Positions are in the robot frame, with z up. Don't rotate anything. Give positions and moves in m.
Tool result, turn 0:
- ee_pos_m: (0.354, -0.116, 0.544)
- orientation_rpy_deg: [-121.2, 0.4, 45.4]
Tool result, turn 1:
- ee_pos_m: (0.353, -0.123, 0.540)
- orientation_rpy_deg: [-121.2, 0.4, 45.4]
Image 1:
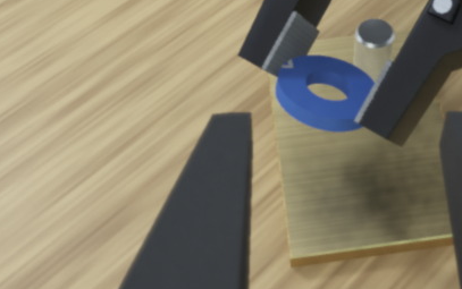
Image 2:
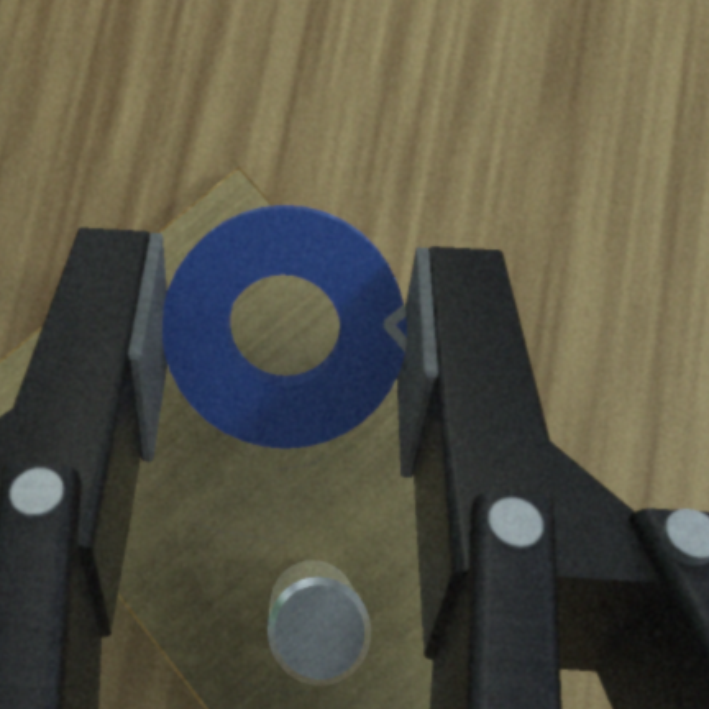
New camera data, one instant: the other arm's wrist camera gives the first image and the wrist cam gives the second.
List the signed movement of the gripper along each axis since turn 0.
(-0.001, -0.007, -0.004)
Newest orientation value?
[-121.2, 0.4, 45.4]
